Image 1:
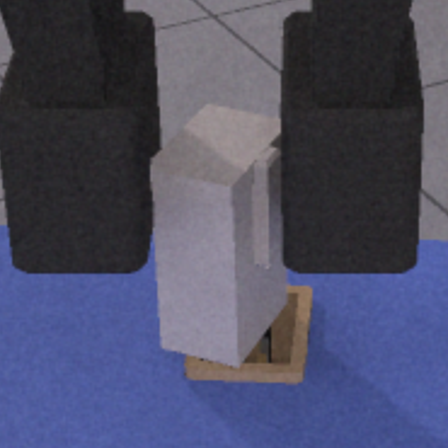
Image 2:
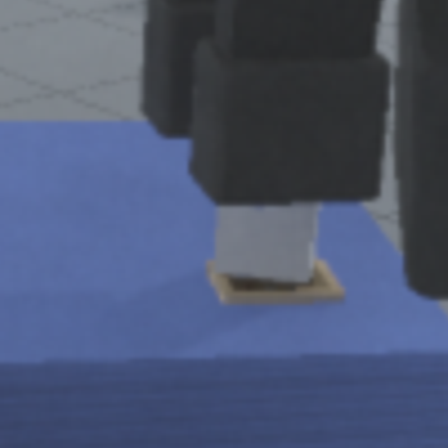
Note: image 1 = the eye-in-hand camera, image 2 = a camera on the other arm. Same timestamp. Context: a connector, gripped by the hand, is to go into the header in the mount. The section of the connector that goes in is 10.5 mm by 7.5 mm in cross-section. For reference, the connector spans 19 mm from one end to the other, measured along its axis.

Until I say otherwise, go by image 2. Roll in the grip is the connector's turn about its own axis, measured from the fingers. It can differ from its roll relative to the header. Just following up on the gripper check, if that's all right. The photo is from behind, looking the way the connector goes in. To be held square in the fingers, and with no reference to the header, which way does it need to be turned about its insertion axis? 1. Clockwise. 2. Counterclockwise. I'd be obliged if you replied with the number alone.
2

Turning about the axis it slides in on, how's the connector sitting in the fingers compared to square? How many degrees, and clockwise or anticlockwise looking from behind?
22.8 degrees clockwise

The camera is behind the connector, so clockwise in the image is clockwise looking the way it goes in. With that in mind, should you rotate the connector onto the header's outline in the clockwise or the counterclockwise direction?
Rotate it in the counterclockwise direction.

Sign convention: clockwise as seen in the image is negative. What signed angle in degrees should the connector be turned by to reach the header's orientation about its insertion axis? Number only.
19.2

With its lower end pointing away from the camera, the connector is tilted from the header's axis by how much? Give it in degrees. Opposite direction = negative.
0.0

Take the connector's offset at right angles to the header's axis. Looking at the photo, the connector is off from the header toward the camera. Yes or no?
No

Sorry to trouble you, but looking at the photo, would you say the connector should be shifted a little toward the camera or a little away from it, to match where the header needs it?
toward

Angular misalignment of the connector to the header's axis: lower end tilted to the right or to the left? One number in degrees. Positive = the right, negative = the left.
0.0
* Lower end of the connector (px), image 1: [225, 327]
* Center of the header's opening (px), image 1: [250, 325]
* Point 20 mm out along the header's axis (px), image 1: [245, 131]
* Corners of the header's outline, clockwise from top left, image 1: [213, 289], [298, 292], [290, 364], [199, 361]
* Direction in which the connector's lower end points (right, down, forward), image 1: [0.00, 0.84, 0.55]
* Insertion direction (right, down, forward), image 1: [0.00, 0.84, 0.55]
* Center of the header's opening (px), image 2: [274, 276]
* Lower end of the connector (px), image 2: [264, 267]
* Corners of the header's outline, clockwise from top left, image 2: [218, 264], [314, 262], [332, 289], [233, 291]
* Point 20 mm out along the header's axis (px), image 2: [288, 101]
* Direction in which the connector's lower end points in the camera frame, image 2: [-0.07, 0.93, 0.36]
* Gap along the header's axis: 0.2 mm
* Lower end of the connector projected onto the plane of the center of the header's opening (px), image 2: [264, 269]
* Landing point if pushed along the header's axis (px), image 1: [225, 329]
